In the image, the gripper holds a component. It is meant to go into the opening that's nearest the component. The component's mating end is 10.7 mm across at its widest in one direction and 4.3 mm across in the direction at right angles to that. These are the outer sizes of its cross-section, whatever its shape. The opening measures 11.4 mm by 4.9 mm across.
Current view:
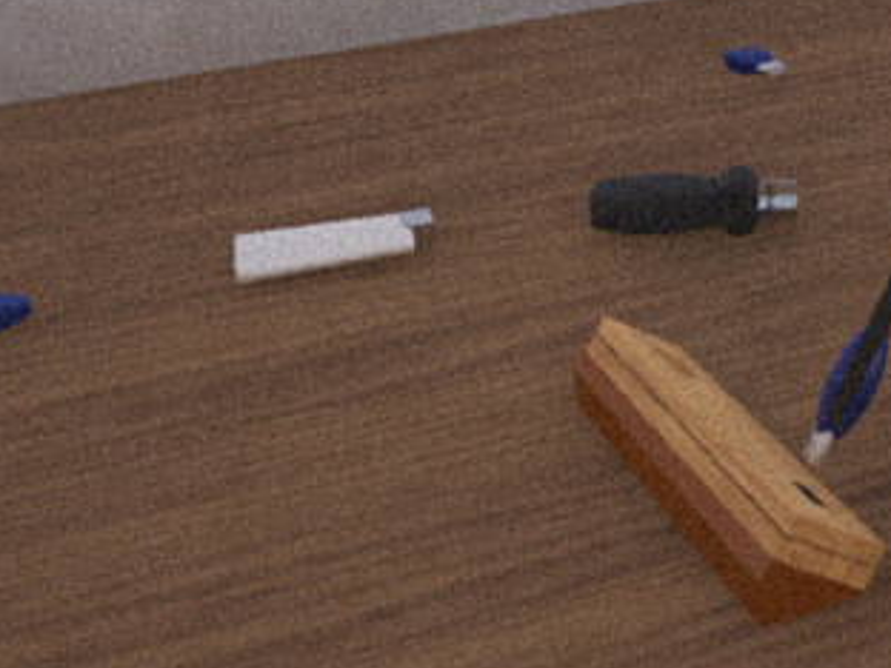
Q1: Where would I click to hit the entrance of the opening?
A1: (809, 494)
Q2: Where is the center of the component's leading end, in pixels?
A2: (812, 460)
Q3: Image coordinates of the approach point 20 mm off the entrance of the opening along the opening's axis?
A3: (850, 418)
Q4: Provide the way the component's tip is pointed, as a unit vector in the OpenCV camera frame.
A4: [-0.45, 0.89, 0.00]
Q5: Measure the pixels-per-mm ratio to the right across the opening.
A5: 4.5
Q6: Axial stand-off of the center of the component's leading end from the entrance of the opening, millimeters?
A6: 4.8 mm
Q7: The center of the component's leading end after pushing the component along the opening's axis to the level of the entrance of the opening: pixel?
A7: (803, 477)
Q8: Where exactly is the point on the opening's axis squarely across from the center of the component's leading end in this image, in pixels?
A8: (819, 476)
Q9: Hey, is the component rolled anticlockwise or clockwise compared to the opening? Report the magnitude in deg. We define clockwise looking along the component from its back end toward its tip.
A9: Unclear from this view: somewhere between 32° clockwise and 3° clockwise. I'd look again from closer, or from another side.
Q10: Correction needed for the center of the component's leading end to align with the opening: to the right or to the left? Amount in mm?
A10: 3.0 mm right
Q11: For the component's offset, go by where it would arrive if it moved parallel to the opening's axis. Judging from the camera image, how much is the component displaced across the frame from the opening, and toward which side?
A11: 3.0 mm toward the left
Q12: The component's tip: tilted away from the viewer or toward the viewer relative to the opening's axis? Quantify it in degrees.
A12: 2° toward
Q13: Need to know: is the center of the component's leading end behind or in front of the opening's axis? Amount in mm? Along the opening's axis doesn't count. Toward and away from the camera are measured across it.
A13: Hard to tell from this view: probably between 5.0 mm behind and 19.0 mm behind. I'd look again from closer, or from another side.
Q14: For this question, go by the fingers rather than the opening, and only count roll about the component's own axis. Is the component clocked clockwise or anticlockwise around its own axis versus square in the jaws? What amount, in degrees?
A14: Unclear from this view: probably between 13° clockwise and 16° anticlockwise. I'd look again from closer, or from another side.
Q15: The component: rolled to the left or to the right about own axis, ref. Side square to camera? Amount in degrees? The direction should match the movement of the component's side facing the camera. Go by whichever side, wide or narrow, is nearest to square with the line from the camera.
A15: Unclear from this view: somewhere between 8° left and 21° right. I'd look again from closer, or from another side.
